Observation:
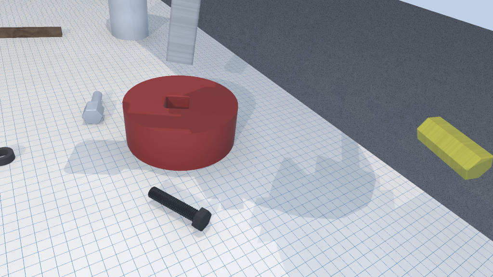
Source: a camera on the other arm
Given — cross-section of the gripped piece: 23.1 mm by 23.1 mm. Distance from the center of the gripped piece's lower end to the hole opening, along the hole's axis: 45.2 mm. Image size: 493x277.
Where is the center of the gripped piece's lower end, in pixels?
(179, 60)

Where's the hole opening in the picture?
(177, 101)

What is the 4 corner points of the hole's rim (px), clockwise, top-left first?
(166, 95), (189, 96), (188, 108), (163, 107)

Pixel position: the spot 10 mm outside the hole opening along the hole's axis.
(177, 92)

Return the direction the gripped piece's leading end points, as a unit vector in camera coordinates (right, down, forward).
[-0.19, 0.89, 0.41]

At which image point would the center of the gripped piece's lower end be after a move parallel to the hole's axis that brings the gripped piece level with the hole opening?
(180, 103)

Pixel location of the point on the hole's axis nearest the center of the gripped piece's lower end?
(176, 58)

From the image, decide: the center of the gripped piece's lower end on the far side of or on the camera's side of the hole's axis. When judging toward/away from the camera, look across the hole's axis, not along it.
Camera's side

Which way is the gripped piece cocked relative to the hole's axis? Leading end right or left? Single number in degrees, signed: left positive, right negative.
6

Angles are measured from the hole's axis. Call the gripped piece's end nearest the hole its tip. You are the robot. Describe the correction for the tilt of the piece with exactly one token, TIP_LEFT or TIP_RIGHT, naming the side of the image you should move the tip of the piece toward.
TIP_RIGHT

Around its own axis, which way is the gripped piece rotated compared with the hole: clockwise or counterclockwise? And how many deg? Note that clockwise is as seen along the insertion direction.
0 degrees

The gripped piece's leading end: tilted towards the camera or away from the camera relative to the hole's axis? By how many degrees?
Towards, 10 degrees

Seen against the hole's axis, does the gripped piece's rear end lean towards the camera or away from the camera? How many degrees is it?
Away, 10 degrees
